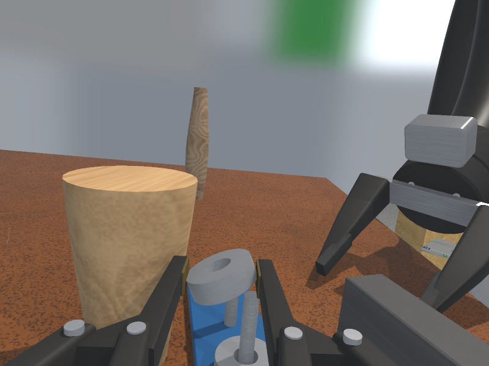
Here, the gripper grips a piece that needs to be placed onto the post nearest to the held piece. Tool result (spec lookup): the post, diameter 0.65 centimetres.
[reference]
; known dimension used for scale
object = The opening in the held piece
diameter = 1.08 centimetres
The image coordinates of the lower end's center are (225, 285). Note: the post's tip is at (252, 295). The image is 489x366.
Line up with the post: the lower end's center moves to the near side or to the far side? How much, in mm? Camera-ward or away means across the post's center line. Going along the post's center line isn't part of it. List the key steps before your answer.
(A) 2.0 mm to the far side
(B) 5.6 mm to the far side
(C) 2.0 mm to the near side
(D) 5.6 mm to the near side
Lower end at (225, 285), post at (252, 295)
Gap along the axis ≈ 6.4 mm
Pushed straight on, it lands at (224, 299)
Its miss has a component of 7.3 px to the near side
Scale that way ≈ 1.31 px/mm
Offset = 7.3 / 1.31 = 5.6 mm
So: B
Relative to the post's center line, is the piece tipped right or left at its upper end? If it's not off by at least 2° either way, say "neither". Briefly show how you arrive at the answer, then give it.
Lower end at (225, 285)
10 mm back along its center line: (217, 263)
If it were straight, that would be at (227, 262)
The difference has a component of 10.3 px left
At about 2.55 px/mm, that's 10.3 / 2.55 = 4.0 mm
Its upper end leans asin(4.0 / 10) = 24° that way, so its lower end points right
So: Left
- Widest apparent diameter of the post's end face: 16 px
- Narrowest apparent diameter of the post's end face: 8 px
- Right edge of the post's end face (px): (259, 295)
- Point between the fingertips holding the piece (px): (222, 268)
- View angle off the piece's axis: 66°
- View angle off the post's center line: 60°
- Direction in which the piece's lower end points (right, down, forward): [0.32, 0.93, 0.16]
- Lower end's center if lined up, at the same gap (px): (253, 281)
